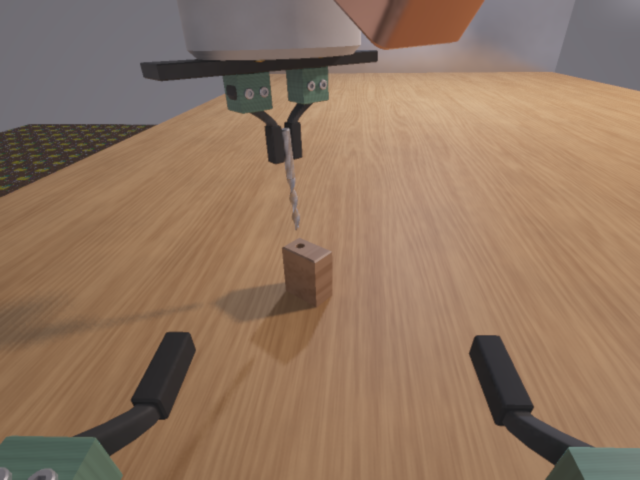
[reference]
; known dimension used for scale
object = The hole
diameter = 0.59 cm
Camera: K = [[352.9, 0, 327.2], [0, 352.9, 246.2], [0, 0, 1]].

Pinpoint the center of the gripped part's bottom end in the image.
x=297, y=228
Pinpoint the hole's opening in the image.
x=299, y=245
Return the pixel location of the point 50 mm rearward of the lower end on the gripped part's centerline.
x=287, y=151
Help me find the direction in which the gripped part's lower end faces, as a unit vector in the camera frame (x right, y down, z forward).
[0.06, 0.82, 0.57]
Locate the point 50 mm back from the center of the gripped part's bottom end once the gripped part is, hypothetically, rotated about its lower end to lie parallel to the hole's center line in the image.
x=291, y=149
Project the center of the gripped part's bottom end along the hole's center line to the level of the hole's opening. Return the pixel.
x=298, y=244
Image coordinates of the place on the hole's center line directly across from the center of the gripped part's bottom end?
x=298, y=229
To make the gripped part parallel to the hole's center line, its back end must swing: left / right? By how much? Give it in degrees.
right, 2.7°
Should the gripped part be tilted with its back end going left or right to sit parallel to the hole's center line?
right
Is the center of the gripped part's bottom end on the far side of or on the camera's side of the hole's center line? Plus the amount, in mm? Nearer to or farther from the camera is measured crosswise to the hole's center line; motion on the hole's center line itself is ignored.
far side, 1.5 mm
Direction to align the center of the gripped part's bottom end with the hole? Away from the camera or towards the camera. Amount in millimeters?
towards, 1.5 mm
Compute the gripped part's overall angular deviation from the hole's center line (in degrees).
4.1°
